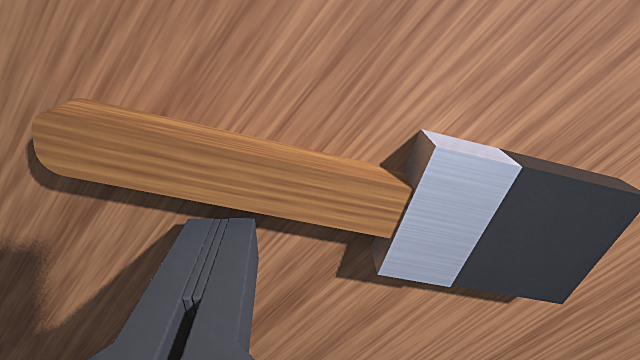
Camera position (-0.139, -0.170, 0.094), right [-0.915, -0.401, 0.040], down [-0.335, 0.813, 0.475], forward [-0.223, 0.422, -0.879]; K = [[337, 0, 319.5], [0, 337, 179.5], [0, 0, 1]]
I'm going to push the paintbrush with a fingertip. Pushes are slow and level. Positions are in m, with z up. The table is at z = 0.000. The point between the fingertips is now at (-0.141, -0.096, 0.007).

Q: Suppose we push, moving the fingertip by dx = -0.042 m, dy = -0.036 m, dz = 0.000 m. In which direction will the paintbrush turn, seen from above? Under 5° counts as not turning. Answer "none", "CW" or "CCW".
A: CW
